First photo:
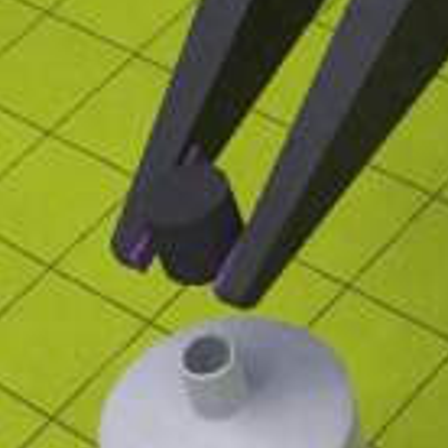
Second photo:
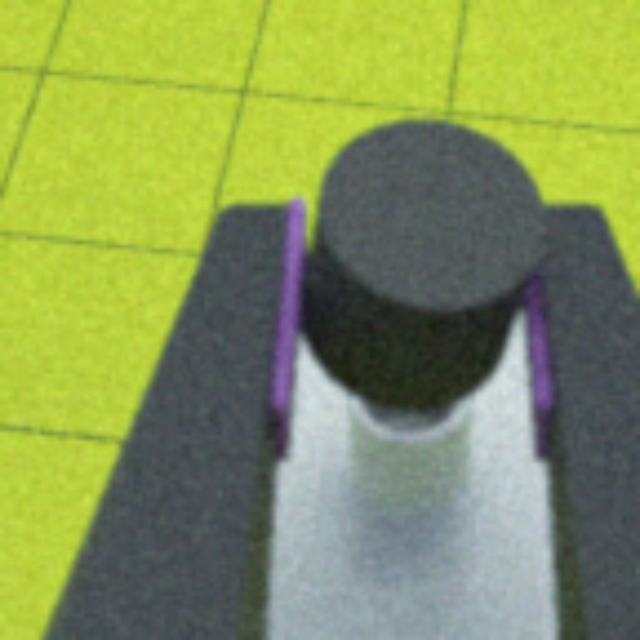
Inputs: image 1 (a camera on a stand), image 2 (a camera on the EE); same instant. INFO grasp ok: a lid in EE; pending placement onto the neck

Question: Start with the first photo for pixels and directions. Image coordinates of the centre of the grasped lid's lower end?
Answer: (207, 255)

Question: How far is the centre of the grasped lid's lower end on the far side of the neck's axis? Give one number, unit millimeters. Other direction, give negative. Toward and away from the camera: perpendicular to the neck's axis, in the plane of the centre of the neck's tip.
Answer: +4

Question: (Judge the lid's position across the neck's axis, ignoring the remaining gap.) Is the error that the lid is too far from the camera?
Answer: Yes

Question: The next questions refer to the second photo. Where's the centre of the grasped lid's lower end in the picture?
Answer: (404, 320)

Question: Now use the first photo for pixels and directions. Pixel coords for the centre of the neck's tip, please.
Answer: (206, 355)

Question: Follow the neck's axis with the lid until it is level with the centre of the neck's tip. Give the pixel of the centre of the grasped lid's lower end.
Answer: (229, 329)

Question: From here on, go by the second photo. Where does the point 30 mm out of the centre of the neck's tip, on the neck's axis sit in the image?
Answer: (409, 166)

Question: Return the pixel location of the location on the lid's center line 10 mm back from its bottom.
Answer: (423, 246)

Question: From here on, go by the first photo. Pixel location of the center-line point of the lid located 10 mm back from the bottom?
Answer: (191, 213)

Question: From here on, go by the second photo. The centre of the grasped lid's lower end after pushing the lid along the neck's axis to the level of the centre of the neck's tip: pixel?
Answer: (405, 459)

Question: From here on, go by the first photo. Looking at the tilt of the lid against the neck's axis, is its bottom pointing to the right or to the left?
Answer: right

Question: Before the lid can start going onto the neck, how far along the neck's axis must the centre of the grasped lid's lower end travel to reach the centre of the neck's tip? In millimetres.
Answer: 20 mm

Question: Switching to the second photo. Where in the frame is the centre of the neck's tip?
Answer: (410, 389)

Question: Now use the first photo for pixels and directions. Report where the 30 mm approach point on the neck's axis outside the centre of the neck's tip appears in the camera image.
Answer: (172, 243)

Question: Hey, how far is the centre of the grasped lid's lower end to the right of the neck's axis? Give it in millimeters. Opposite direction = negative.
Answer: +5

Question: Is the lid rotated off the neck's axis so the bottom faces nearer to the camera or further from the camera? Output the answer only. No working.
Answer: nearer

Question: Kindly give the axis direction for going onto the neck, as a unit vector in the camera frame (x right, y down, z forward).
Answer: [0.19, 0.74, 0.64]

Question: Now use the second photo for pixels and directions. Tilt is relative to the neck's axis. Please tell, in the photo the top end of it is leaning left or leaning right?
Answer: right

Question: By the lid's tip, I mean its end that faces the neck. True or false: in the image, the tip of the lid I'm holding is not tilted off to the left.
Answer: False
